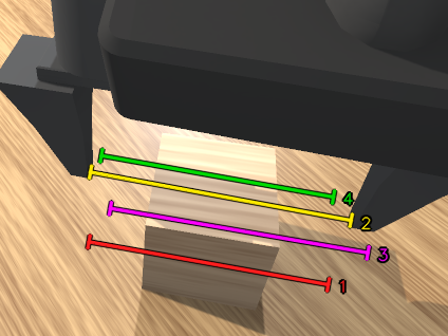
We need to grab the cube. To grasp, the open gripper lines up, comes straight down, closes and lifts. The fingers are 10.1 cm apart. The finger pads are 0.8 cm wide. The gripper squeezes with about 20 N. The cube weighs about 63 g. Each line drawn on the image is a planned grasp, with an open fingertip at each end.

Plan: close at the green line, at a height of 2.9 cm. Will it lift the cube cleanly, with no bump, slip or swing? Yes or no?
Yes
